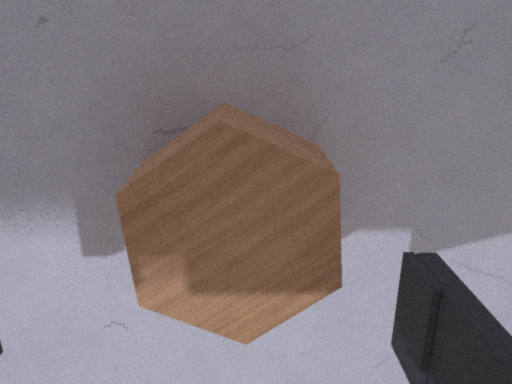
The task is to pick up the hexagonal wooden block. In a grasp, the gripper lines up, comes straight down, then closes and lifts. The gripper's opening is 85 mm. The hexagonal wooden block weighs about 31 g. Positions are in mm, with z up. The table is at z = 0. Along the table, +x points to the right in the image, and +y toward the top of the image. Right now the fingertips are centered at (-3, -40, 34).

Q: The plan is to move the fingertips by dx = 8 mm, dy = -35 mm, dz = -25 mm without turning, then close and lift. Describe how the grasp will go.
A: The fingers miss it, and close on air.
